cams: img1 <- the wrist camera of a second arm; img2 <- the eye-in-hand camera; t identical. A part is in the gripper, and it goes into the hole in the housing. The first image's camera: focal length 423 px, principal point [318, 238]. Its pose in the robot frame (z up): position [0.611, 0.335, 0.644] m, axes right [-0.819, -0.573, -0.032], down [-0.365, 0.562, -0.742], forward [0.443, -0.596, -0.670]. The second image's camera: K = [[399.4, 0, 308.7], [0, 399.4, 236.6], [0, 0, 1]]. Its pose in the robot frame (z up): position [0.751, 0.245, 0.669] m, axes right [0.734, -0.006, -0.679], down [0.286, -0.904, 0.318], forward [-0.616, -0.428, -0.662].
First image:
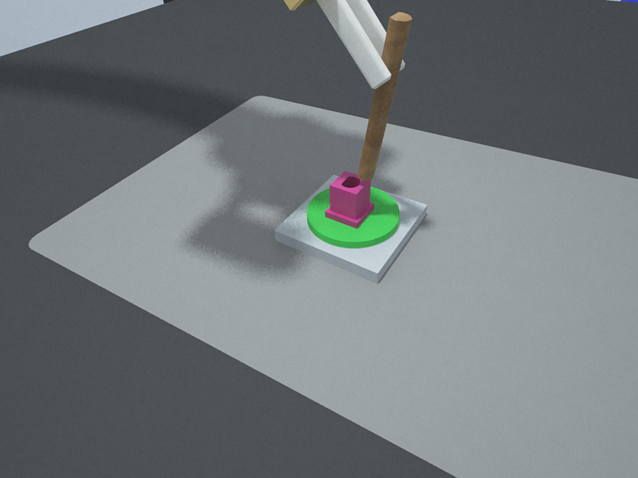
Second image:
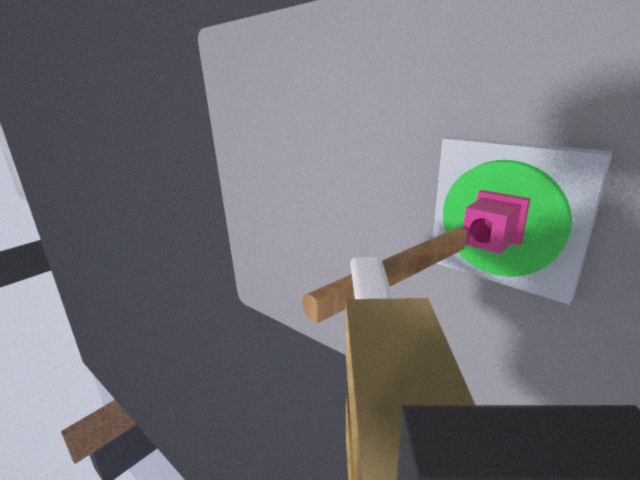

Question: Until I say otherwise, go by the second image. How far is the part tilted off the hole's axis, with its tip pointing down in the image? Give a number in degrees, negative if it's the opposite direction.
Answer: 0

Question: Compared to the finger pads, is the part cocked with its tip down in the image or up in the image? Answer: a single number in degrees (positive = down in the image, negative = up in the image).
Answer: 0
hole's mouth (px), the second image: [482, 230]
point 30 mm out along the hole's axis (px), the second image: [448, 257]
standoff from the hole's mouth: 4.6 mm
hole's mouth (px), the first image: [350, 182]
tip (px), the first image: [365, 174]
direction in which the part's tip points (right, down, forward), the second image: [0.78, -0.27, 0.56]

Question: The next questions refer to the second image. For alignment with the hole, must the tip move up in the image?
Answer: yes

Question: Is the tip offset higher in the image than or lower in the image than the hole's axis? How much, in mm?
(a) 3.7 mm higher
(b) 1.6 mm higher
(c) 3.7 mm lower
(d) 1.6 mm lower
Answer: c

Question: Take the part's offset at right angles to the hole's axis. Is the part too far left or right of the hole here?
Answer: left

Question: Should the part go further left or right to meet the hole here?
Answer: right
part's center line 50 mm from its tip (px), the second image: [372, 280]
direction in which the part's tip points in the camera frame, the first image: [-0.09, 0.68, 0.73]
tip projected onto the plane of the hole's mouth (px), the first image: [364, 182]
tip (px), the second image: [460, 238]
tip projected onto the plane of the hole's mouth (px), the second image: [465, 234]

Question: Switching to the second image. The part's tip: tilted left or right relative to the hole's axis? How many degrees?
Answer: right, 9°

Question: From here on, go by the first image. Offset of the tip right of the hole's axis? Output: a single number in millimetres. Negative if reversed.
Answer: +7.3
